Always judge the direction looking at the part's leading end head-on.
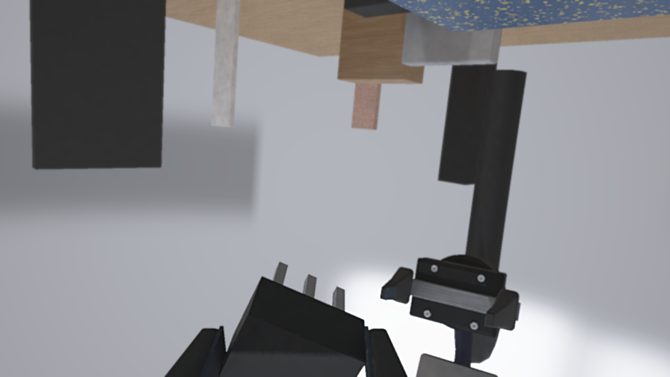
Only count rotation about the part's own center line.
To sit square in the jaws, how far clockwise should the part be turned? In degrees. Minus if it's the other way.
+26
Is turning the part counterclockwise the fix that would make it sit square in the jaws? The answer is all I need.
No
